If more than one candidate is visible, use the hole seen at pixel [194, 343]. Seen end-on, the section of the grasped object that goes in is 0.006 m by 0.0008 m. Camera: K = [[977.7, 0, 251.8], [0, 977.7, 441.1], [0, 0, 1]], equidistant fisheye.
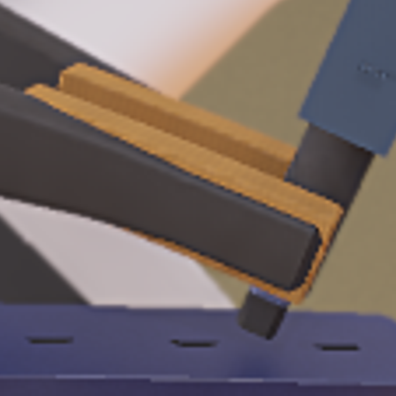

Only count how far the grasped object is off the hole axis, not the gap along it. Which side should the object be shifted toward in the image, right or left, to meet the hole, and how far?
Left, 8.0 mm

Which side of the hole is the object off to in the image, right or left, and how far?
Right, 8.0 mm

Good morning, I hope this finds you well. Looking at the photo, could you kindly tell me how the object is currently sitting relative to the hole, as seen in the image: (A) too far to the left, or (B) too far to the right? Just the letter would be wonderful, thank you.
B

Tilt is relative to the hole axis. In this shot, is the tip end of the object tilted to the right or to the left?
It's tilted to the left.
